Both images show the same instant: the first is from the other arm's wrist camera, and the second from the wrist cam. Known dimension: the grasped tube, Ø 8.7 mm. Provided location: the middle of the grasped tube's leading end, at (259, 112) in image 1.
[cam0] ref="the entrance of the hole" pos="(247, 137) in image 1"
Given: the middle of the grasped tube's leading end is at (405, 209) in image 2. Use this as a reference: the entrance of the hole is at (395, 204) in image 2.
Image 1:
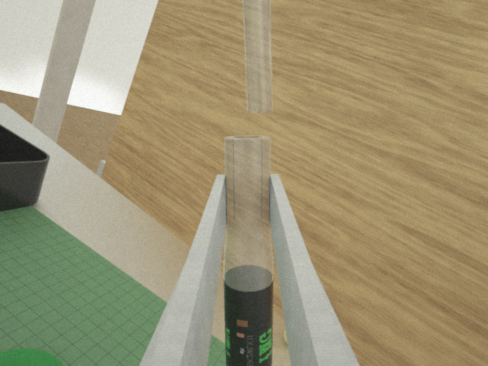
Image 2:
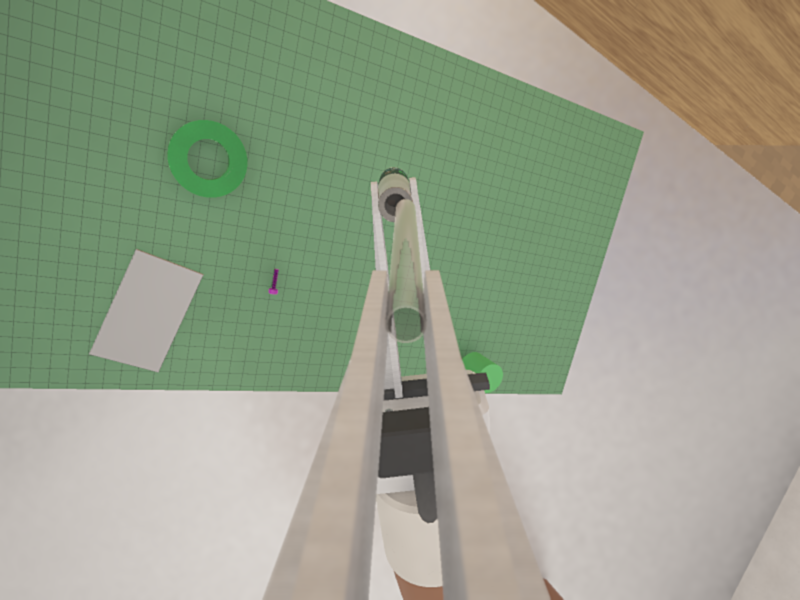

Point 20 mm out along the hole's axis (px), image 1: (247, 77)
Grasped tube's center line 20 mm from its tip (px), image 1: (258, 49)
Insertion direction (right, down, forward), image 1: [0.01, 0.97, 0.22]
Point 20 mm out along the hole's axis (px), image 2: (396, 211)
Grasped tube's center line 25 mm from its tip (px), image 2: (405, 221)
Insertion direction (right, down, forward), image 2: [-0.02, -0.33, 0.95]
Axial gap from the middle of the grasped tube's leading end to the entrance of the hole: 8.5 mm
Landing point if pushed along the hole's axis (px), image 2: (405, 206)
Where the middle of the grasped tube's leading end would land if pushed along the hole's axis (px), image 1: (259, 137)

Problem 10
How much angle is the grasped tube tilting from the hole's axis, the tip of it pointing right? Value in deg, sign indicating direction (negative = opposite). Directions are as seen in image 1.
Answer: 2

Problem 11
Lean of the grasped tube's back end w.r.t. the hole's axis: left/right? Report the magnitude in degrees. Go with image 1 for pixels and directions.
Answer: 2° left

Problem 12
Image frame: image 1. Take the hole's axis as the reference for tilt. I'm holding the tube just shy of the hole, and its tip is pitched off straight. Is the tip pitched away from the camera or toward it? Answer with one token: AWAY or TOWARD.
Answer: AWAY

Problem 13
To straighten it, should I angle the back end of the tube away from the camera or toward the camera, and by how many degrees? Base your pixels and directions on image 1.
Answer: Away from the camera, 2 degrees

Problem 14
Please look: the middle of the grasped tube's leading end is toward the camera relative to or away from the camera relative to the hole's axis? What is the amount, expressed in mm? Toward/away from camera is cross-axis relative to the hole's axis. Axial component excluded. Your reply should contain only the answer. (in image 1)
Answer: 1.0 mm toward
